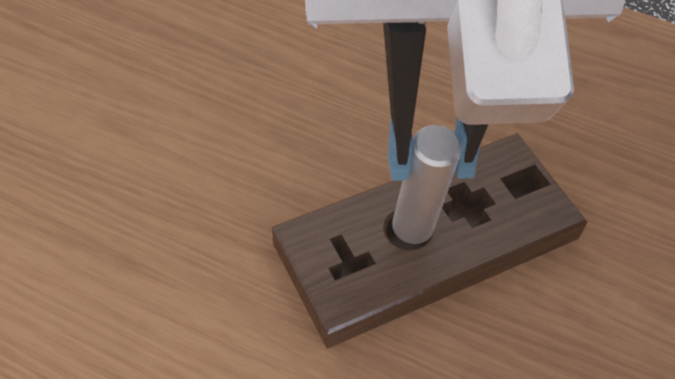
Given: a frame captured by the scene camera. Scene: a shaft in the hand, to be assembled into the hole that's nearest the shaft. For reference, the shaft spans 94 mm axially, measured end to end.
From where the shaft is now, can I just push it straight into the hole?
Not yet. Swing the shaft's top 2 degrees left and 6 degrees away from the camera, pivoting on its tip. Shift the shaft 2 mm left and 1 mm toward the camera. Then slide it straight in.
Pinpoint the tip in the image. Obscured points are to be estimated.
[412, 226]
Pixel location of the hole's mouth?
[408, 228]
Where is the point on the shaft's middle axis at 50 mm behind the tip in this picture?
[425, 186]
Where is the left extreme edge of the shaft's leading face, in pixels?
[395, 222]
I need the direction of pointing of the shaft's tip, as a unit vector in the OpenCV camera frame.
[-0.06, 0.49, 0.87]
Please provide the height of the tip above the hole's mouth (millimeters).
2 mm
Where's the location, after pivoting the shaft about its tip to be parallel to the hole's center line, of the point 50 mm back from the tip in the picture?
[422, 178]
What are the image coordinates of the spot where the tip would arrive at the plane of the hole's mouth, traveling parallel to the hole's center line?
[412, 228]
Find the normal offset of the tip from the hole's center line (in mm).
2 mm
